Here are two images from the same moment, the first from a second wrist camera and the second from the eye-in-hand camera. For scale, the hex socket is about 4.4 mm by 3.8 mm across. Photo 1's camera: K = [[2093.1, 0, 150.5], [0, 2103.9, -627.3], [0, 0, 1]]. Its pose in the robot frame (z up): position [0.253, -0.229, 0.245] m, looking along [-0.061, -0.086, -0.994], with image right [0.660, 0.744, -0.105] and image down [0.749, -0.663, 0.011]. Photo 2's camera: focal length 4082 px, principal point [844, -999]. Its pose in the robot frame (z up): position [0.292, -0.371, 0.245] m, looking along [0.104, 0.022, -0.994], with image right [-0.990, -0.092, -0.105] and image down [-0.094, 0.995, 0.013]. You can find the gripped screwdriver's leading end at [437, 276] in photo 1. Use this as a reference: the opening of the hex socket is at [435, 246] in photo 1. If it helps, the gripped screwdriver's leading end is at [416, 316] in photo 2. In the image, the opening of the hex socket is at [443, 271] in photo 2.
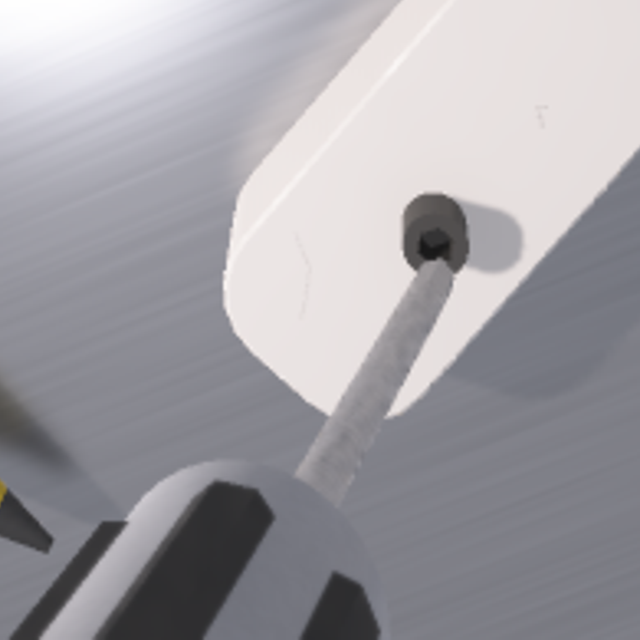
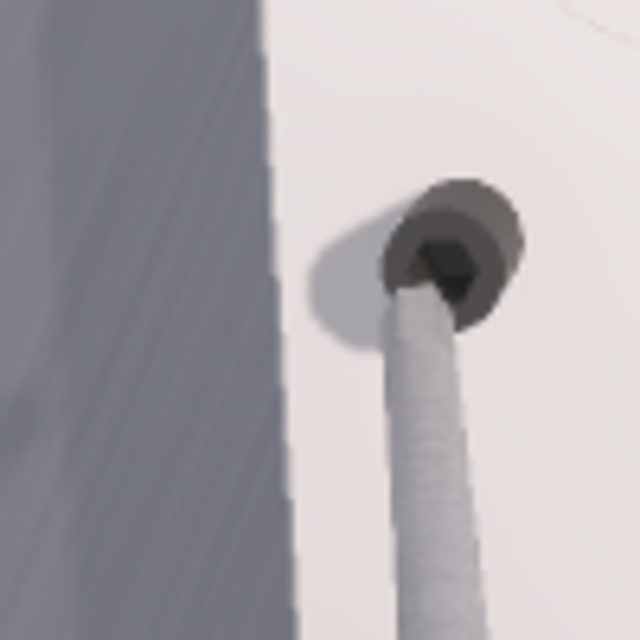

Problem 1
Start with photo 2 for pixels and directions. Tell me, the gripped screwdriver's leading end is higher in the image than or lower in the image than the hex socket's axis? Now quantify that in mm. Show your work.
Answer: Tip at [416, 316], hex socket at [443, 271]
Gap along the axis ≈ 7.9 mm
Pushed straight in, it lands at [444, 271]
Its miss has a component of 0.6 px down in the image
Scale that way ≈ 16.94 px/mm
Offset = 0.6 / 16.94 = 0.0 mm
Answer: 0.0 mm
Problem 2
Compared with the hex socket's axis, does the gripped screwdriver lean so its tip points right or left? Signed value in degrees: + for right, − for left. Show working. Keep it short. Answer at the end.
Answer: Tip at [416, 316]
30 mm back along its center line: [432, 506]
If it were straight, that would be at [289, 518]
The difference has a component of 139.3 px right
At about 19.83 px/mm, that's 139.3 / 19.83 = 7.0 mm
Its tail end leans asin(7.0 / 30) = 13° that way, so its tip points left
Answer: -13
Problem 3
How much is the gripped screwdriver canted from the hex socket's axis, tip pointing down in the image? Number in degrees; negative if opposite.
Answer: 1
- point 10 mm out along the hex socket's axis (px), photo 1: [438, 286]
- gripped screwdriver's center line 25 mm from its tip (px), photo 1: [397, 347]
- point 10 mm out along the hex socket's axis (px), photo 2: [407, 328]
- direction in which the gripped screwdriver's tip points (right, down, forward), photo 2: [-0.13, 0.01, 0.99]
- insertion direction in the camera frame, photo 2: [0.11, -0.01, 0.99]
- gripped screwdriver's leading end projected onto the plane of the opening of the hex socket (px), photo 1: [435, 245]
